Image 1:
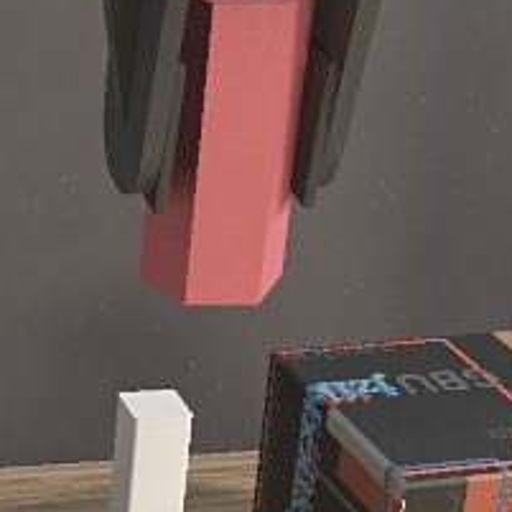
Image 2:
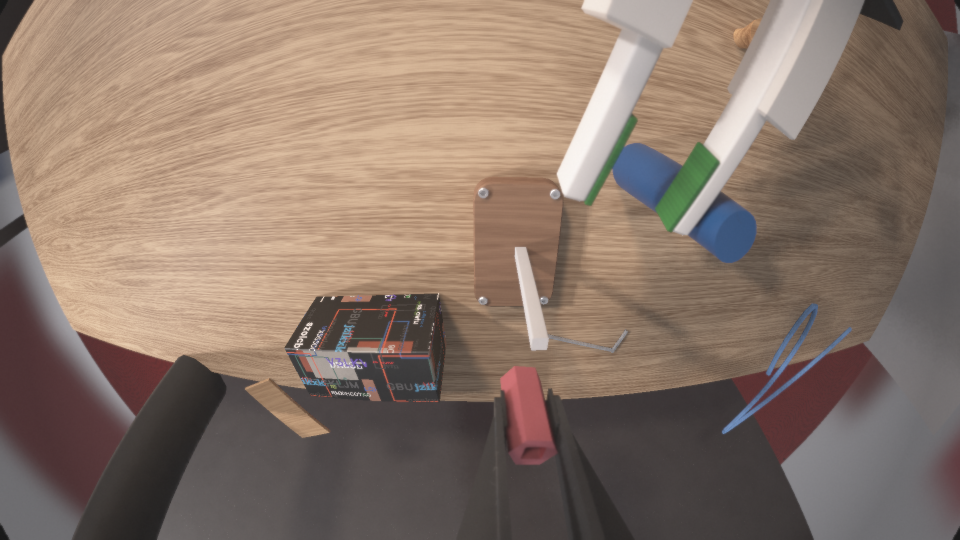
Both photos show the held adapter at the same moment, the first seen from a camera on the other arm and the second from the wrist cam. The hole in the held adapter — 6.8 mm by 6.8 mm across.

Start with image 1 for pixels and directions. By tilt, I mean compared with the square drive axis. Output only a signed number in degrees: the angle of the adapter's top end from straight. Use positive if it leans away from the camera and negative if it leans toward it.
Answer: -5

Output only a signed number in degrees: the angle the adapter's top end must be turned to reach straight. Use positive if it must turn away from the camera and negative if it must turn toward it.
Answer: 5

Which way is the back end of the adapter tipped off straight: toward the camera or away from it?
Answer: The back end is tipped toward the camera.

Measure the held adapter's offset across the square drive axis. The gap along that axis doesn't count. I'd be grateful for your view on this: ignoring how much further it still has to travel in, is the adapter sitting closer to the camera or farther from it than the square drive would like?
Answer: farther

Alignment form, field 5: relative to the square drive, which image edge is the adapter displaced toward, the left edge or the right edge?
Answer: Right edge

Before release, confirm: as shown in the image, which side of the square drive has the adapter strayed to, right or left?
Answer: Right

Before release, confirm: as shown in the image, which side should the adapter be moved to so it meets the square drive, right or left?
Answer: Left

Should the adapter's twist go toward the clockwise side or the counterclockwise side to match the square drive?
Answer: counterclockwise

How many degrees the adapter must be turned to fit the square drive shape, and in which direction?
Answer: 9° counterclockwise

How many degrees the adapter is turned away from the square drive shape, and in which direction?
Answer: 9° clockwise
